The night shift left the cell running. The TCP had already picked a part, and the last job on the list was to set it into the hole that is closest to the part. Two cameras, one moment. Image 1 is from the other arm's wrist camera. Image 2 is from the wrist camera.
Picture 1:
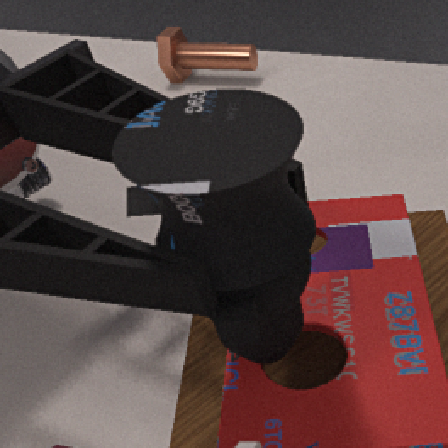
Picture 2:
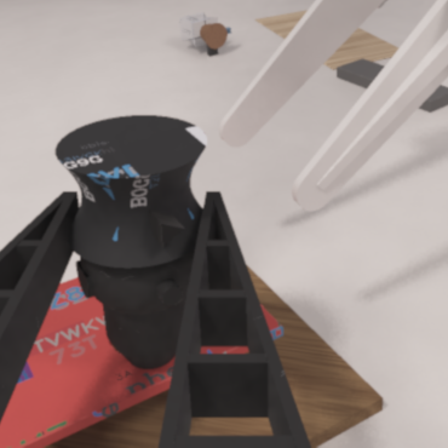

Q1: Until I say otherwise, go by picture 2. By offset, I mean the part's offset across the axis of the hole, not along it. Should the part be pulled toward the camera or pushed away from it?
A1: pushed
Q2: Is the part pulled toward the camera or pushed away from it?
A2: pulled
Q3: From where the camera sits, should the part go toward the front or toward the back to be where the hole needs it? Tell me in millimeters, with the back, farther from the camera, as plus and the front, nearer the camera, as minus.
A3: +11.4 mm
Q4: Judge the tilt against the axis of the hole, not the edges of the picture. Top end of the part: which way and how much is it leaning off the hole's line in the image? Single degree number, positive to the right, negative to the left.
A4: 4°
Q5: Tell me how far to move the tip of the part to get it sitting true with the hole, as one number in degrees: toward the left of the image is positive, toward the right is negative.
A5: -4°
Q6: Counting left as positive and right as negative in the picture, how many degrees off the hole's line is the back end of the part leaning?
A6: -4°
